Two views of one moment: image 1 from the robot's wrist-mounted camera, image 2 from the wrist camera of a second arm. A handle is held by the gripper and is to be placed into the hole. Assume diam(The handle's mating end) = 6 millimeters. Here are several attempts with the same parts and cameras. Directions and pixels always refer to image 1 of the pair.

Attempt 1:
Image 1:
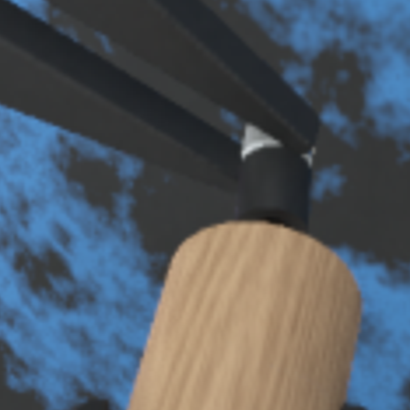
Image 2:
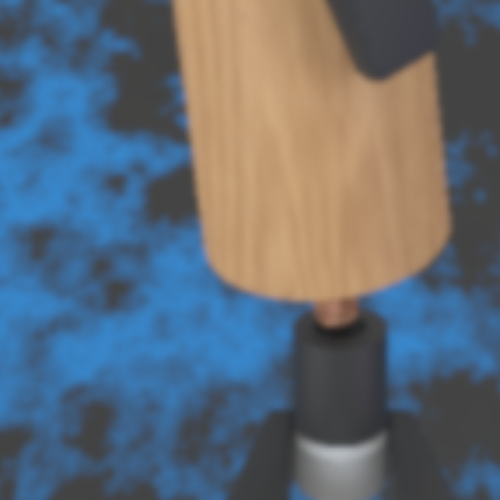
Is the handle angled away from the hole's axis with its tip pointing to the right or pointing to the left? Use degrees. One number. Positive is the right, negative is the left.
6
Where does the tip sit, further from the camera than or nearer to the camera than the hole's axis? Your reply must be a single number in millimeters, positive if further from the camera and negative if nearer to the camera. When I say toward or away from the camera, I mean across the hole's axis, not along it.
0.1

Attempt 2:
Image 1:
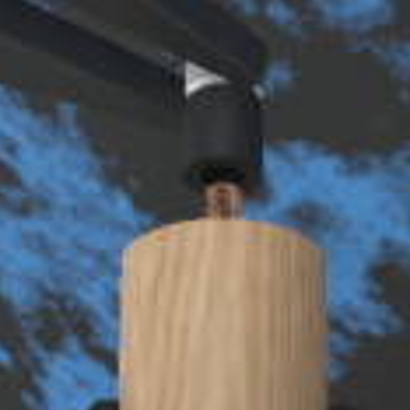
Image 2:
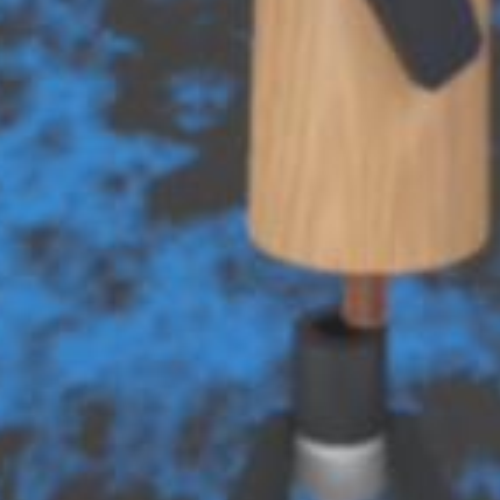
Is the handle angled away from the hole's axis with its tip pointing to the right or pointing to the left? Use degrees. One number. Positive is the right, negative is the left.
0
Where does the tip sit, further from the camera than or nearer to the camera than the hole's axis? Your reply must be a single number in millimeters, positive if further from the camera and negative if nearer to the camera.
4.0

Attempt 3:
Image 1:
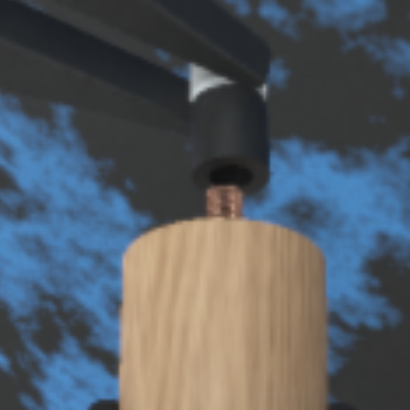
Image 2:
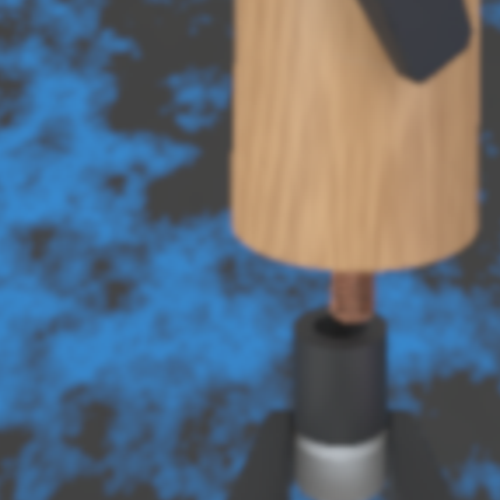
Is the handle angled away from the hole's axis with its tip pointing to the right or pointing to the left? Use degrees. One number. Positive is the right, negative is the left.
2
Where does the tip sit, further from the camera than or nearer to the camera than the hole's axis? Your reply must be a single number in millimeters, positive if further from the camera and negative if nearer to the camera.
1.3

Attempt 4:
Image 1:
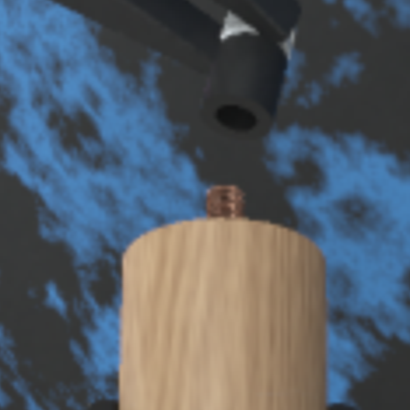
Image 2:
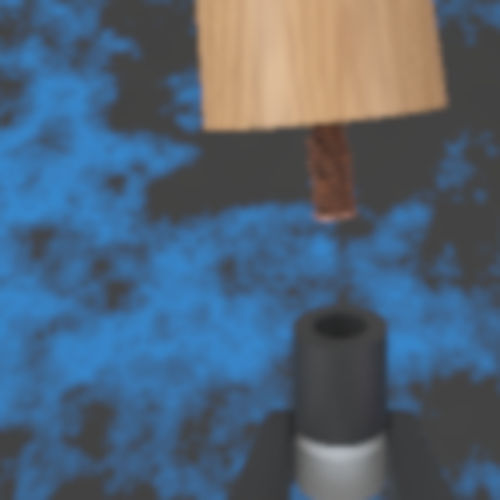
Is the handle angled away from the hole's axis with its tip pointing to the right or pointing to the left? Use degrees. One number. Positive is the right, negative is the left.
-12

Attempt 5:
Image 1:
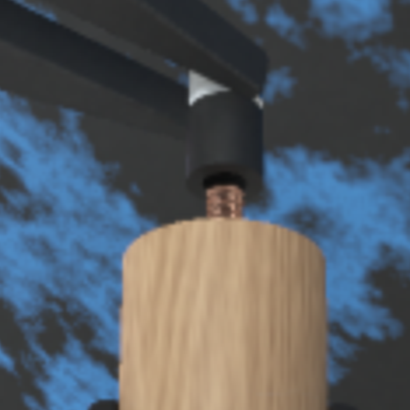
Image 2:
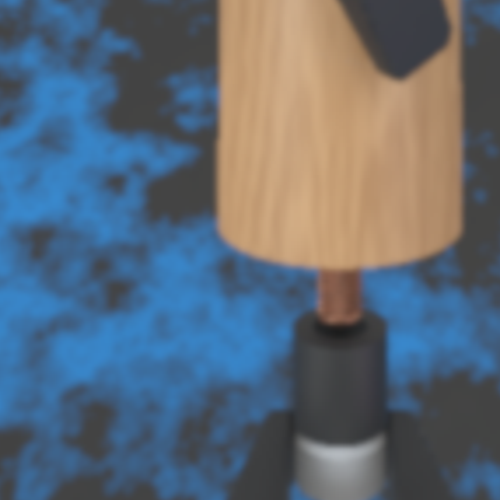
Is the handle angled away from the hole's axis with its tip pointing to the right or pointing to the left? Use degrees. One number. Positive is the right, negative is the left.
0
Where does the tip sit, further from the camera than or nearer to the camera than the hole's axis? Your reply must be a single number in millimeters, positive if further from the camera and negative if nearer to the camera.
0.0
